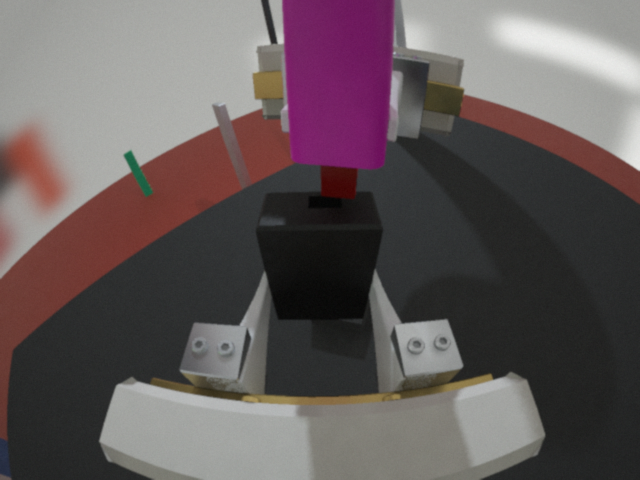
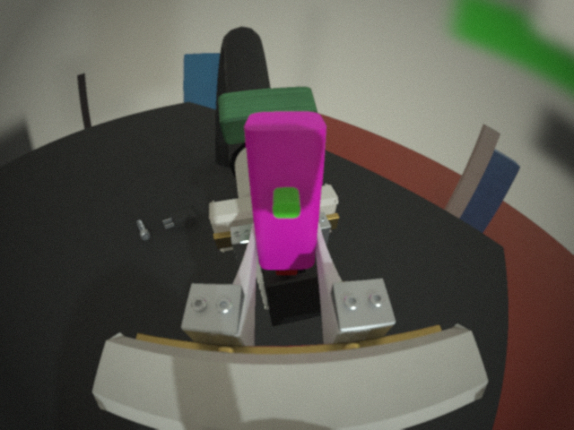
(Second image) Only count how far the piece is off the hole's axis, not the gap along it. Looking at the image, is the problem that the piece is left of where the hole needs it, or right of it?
It's left of it.
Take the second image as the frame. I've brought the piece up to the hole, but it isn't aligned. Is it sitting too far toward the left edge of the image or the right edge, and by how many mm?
The left edge, 4.5 mm
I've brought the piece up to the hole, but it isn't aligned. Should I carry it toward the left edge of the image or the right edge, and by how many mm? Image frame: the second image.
The right edge, 4.5 mm
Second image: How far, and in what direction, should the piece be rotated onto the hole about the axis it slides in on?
12.0 degrees counterclockwise
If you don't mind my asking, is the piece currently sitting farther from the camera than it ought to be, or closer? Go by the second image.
closer
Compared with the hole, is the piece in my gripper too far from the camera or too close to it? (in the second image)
It's too close to the camera.
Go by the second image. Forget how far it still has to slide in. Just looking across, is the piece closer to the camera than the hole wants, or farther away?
closer
